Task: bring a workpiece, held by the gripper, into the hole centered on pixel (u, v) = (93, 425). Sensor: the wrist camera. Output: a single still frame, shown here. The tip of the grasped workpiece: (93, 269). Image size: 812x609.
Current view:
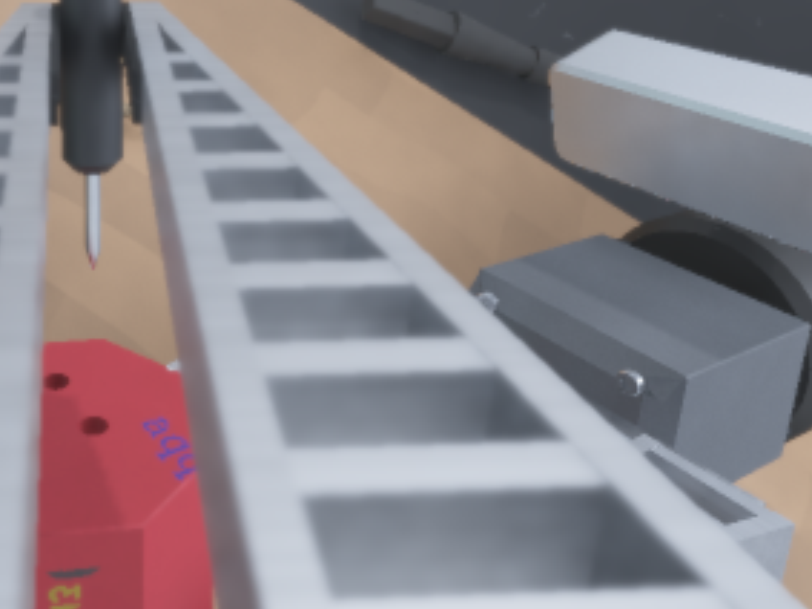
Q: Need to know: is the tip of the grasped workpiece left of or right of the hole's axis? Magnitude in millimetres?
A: 0.2 mm right
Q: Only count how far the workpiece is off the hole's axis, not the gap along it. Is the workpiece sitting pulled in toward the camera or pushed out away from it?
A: Pushed out away from the camera, 11.4 mm.
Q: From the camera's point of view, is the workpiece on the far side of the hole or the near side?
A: The far side
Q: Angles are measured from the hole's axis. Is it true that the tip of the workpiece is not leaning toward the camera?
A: No
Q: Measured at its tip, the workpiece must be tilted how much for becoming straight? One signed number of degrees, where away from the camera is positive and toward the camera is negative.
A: +6°
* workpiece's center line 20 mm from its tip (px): (92, 144)
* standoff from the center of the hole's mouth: 19.3 mm
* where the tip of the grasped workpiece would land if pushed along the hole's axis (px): (94, 379)
